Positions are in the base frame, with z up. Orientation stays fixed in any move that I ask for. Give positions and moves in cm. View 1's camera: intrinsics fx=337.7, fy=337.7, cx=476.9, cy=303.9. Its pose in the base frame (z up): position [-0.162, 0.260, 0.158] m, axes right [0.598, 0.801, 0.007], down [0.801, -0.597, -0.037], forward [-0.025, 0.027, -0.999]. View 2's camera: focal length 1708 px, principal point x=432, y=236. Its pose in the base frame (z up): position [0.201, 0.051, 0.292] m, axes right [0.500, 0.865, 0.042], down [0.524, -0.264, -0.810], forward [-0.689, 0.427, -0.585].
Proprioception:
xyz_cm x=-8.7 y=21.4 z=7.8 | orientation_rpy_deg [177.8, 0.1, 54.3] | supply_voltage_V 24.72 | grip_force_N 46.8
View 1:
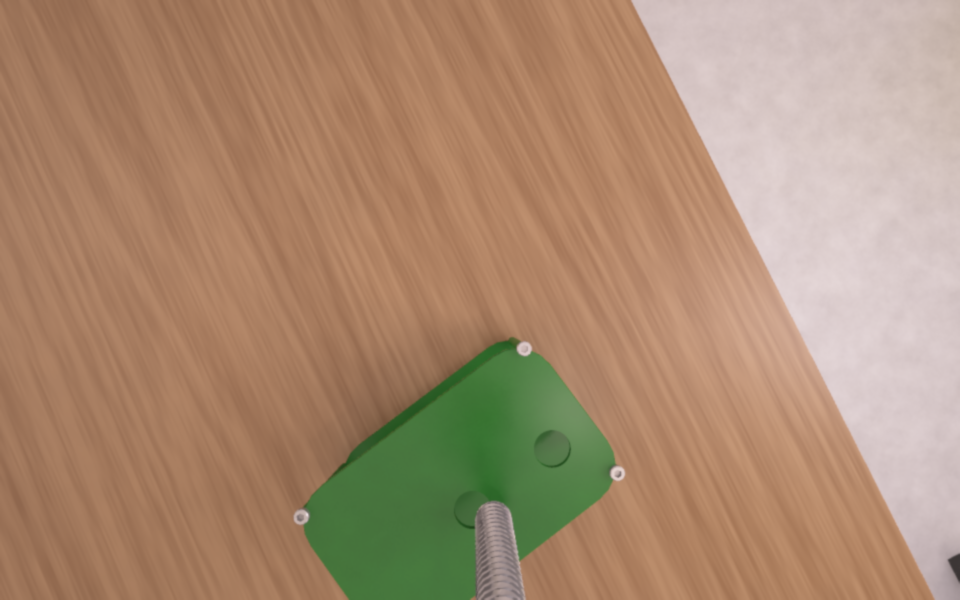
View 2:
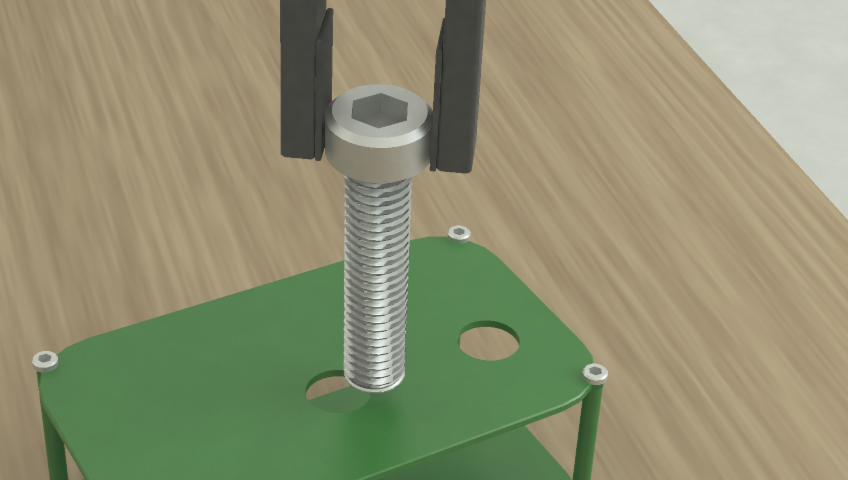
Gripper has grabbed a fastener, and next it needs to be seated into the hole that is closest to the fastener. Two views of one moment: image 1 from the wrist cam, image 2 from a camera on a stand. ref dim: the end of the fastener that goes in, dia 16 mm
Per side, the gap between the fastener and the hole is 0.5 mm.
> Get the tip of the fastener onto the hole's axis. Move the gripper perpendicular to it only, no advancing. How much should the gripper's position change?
x=-0.5 y=-0.7 z=0.0
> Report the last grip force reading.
46.8 N
